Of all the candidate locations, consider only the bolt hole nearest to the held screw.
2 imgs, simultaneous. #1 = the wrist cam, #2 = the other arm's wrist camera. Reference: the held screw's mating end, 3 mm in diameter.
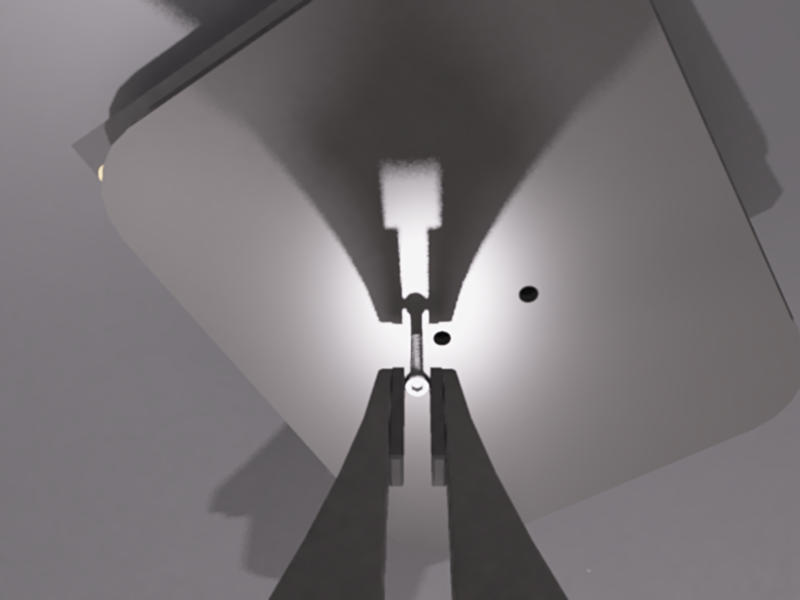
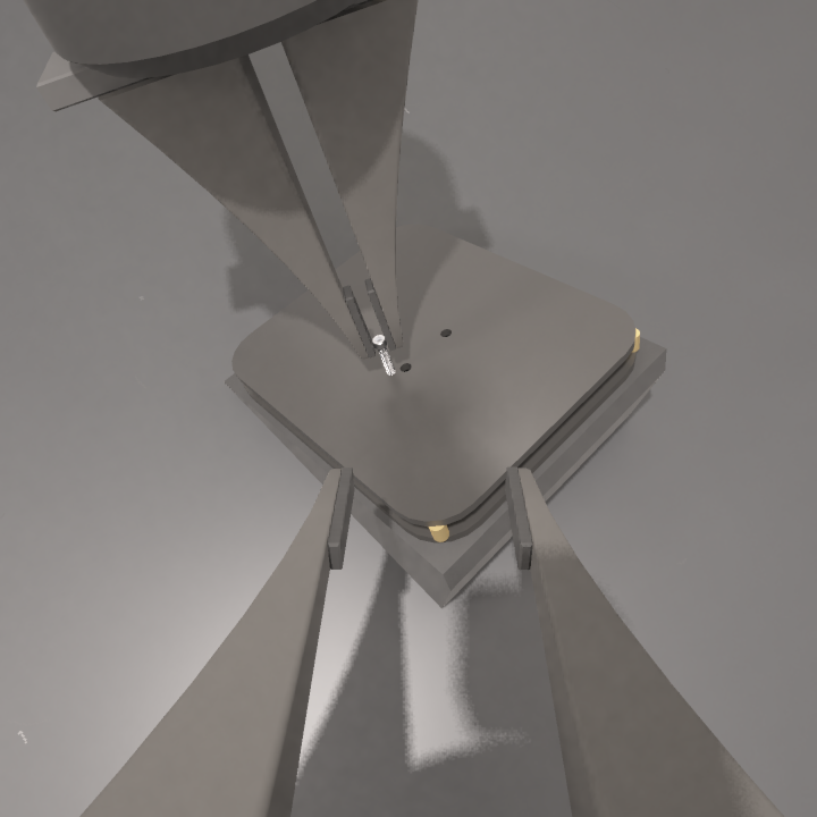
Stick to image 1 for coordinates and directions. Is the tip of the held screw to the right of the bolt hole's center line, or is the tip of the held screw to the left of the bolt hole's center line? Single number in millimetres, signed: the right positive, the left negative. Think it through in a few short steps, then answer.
Tip at (417, 339), bolt hole at (442, 338)
Gap along the axis ≈ 0.1 mm
Pushed straight in, it lands at (417, 339)
Its miss has a component of 25.1 px to the left
Scale that way ≈ 4.9 px/mm
Offset = 25.1 / 4.9 = 5.1 mm
Answer: -5.1
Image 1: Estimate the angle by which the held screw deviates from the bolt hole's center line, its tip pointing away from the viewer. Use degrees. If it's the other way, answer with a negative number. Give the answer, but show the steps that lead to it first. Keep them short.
If it were straight, the held screw would be seen about 33° from end-on
It's seen about 33° from end-on
Its back end leans 33 - 33 = 0°
Answer: 0
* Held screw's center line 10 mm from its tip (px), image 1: (417, 368)
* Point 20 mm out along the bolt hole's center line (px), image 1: (445, 398)
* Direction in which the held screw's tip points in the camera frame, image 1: [0.02, -0.51, 0.86]
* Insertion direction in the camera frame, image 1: [0.02, -0.51, 0.86]
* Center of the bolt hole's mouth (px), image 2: (405, 367)
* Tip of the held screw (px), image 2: (391, 372)
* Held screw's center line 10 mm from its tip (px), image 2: (383, 352)
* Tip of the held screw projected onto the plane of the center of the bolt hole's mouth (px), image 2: (391, 372)
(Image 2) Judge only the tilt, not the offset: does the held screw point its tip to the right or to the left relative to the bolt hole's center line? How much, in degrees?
0 degrees
